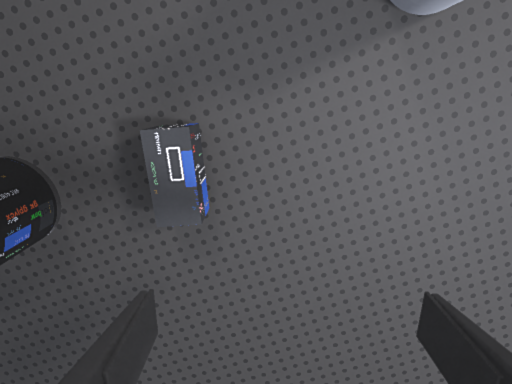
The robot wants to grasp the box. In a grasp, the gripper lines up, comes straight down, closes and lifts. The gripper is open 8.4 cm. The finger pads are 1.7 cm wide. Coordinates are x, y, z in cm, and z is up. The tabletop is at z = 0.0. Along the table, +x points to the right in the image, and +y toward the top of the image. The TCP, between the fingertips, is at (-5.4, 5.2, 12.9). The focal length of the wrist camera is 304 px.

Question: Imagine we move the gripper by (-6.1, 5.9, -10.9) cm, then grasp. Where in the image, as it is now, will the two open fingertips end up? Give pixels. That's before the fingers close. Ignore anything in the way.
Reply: (104, 110) and (243, 111)

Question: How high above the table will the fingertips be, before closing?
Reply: 2.0 cm

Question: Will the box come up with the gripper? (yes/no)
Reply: no
